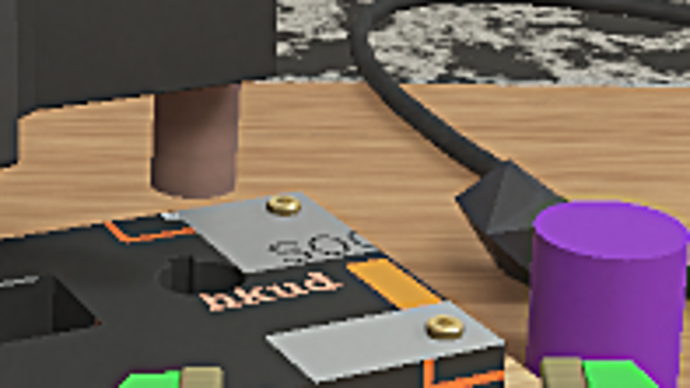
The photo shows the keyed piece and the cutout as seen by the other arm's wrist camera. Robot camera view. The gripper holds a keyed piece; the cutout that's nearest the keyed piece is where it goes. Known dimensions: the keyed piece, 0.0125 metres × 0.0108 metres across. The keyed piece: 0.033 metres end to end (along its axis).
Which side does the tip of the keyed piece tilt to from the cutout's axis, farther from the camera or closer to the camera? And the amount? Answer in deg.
closer, 1 degree
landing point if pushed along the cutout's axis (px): [190, 278]
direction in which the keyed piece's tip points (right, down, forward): [-0.06, 0.98, 0.19]
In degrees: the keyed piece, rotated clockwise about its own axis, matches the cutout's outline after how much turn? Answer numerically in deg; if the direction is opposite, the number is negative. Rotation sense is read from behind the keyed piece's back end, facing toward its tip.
1
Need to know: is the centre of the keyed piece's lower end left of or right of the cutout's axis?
left
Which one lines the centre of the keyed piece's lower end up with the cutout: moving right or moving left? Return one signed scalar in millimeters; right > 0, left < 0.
1.4
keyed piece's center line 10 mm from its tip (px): [196, 108]
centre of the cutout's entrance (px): [201, 277]
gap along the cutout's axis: 12.9 mm
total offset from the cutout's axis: 1.5 mm
